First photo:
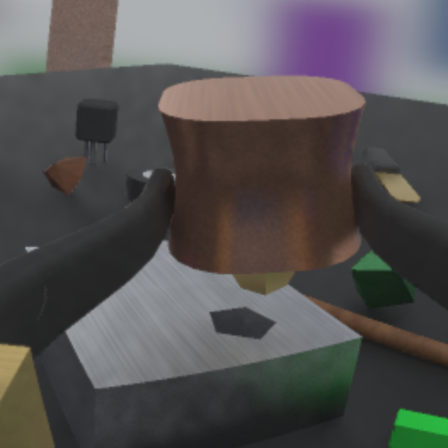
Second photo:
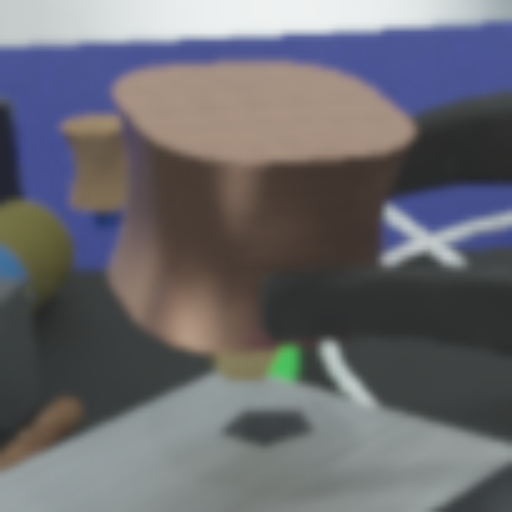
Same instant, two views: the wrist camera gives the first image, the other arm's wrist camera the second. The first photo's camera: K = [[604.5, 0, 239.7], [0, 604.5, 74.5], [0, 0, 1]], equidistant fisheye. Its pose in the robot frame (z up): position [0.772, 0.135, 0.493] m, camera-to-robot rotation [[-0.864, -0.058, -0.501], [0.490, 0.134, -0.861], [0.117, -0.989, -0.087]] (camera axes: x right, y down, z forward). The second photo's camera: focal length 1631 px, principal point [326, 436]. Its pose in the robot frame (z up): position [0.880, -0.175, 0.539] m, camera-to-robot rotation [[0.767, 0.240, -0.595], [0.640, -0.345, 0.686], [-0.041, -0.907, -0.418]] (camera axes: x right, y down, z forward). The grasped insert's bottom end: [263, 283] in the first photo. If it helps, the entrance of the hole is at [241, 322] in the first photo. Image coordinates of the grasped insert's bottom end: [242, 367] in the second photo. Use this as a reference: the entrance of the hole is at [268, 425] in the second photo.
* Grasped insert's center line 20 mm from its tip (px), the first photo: [262, 211]
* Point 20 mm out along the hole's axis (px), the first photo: [251, 250]
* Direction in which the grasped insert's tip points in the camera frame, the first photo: [0.03, 0.98, 0.18]
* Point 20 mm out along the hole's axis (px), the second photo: [262, 321]
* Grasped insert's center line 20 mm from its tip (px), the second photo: [250, 266]
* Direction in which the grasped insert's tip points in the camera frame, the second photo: [-0.09, 0.86, 0.51]
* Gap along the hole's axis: 10.3 mm
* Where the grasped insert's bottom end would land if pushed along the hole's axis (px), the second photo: [246, 419]
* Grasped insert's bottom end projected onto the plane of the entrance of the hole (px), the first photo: [258, 318]
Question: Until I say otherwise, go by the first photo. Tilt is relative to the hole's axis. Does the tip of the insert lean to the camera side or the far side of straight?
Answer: It leans to the far side, by 6°.
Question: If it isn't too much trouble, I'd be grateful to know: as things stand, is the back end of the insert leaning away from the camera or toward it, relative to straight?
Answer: Toward
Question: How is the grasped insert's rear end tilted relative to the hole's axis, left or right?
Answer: Left
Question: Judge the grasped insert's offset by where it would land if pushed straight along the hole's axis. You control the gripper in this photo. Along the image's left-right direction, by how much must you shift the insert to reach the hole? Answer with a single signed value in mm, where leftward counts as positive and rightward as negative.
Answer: +4.0 mm
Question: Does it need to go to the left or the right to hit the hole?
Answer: left
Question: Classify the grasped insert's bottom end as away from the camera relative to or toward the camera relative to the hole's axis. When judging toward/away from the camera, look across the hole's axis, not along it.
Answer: Away
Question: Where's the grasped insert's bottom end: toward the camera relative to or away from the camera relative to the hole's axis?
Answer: Away
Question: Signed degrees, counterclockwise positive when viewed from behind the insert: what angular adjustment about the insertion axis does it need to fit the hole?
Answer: +27
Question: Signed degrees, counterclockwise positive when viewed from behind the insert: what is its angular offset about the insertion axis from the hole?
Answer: -27
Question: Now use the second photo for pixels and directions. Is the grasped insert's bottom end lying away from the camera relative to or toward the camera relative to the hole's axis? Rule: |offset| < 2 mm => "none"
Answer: Away
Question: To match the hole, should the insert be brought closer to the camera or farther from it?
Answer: Closer
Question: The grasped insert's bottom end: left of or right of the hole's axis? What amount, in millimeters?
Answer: 4.0 mm left
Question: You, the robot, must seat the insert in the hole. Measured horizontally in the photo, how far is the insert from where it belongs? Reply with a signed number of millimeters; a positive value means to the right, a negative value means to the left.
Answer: -4.0 mm
